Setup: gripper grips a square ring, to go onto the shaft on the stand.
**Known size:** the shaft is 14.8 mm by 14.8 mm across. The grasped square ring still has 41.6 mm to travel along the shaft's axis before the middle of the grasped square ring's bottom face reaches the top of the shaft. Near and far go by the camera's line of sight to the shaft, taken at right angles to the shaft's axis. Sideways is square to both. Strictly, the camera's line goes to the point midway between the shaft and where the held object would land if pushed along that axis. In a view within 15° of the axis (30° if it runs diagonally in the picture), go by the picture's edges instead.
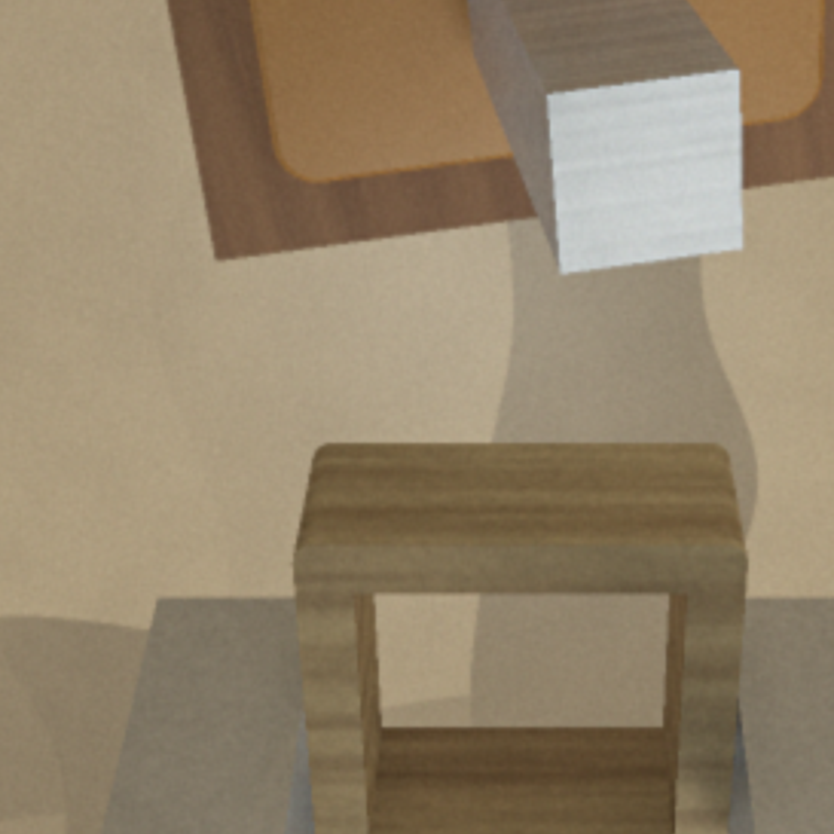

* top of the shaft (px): (647, 173)
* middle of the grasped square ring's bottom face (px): (521, 611)
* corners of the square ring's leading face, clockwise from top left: (311, 440), (730, 440), (709, 764), (335, 764)
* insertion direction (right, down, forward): [-0.16, -0.54, 0.83]
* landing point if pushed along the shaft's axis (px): (442, 313)
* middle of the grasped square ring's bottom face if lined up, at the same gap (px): (794, 438)
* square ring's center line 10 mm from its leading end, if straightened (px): (548, 712)
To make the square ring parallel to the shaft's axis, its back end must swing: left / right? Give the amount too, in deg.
right, 8 degrees
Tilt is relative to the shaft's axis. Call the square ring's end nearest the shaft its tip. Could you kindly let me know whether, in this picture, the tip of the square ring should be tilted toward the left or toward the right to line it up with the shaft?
The tip should be tilted toward the left.
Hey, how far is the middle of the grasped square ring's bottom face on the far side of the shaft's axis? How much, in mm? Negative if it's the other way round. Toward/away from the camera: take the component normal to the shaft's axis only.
4
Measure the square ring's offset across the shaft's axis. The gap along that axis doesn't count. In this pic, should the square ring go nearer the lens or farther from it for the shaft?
Nearer
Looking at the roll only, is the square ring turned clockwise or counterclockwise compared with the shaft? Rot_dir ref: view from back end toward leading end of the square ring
clockwise
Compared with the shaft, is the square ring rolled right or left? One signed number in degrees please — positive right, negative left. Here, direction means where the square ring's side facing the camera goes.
4
